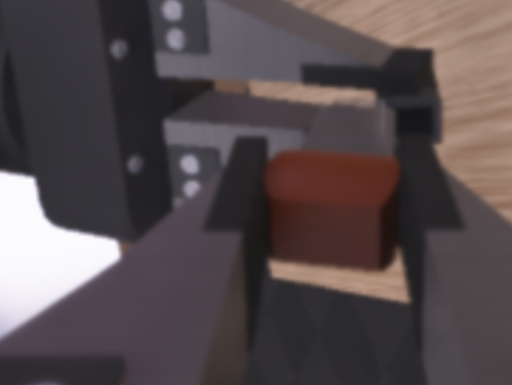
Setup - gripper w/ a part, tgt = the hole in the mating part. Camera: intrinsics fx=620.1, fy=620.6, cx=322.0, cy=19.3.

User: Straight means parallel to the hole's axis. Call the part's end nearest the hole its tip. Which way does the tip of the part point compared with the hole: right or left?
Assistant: Right
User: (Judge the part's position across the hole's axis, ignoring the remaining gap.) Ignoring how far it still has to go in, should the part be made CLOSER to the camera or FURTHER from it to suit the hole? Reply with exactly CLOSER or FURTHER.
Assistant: FURTHER
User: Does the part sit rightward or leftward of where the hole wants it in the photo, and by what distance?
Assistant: Leftward, 11.6 mm
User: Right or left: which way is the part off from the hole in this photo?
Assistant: It's off to the left.
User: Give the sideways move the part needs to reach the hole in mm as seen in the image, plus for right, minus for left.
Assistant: +11.6 mm
